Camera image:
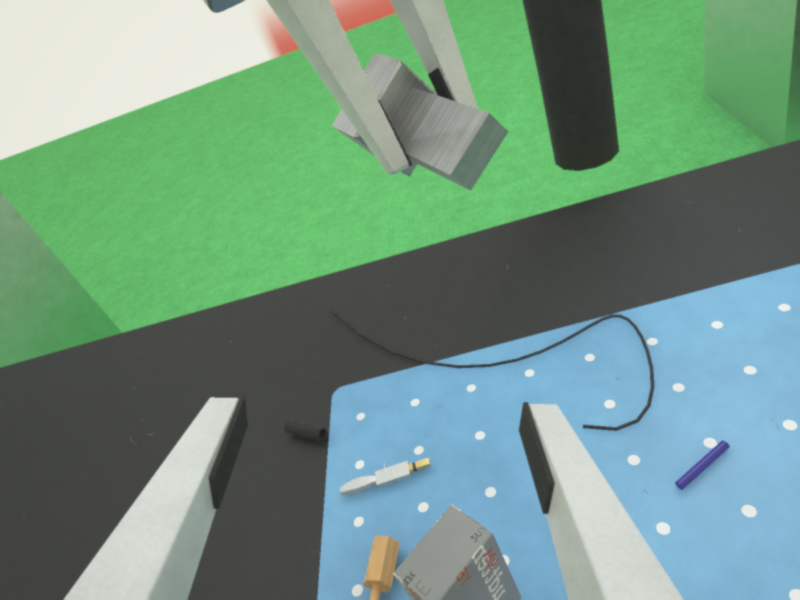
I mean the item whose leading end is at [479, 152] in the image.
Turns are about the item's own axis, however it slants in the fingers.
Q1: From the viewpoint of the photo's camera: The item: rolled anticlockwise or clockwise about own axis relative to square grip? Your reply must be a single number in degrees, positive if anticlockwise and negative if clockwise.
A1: 32
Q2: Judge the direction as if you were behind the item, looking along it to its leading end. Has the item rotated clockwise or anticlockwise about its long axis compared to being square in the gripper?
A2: clockwise
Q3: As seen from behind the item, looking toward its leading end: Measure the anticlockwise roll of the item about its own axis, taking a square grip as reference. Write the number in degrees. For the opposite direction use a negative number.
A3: -32
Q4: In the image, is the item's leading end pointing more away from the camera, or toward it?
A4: toward
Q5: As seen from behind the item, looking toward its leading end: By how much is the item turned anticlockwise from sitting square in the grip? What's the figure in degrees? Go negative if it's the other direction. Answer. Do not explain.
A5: -32
